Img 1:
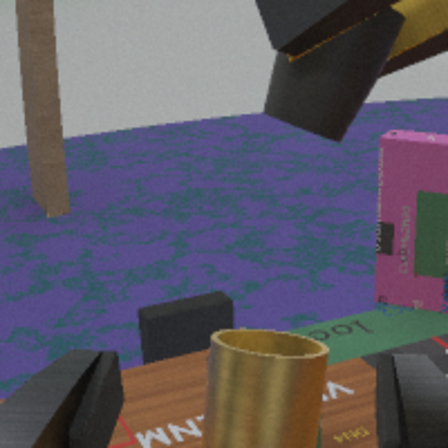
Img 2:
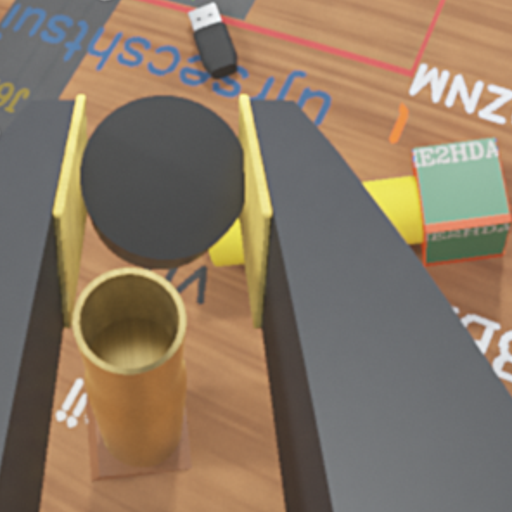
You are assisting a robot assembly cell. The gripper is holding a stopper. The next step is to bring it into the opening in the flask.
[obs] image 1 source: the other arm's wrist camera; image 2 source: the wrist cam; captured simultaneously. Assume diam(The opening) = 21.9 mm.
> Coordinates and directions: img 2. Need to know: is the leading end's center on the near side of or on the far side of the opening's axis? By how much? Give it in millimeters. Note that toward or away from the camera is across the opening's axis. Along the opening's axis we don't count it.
Far side, 2.1 mm

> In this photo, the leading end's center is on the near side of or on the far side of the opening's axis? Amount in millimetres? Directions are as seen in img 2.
Far side, 2.1 mm

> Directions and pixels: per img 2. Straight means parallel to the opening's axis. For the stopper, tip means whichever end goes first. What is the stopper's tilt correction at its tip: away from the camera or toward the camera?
The tip needs 15° toward the camera.

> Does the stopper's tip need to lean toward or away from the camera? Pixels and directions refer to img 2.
It needs to lean toward the camera.

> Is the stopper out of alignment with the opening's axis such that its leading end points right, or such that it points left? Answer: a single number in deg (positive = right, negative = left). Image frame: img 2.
-2

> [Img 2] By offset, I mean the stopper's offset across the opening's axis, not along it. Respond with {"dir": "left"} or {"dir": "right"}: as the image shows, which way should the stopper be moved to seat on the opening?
{"dir": "left"}
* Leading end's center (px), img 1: (301, 127)
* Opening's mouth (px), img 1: (270, 342)
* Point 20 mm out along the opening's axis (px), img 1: (281, 246)
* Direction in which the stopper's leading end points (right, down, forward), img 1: [-0.37, 0.89, 0.27]
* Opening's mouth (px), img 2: (129, 320)
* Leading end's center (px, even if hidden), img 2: (154, 218)
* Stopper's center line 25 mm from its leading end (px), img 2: (162, 182)
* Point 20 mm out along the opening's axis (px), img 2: (125, 286)
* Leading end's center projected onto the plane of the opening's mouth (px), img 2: (156, 309)
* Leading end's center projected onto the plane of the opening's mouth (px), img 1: (275, 336)

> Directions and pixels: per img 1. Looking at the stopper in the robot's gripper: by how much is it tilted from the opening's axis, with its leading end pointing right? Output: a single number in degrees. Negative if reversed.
-14
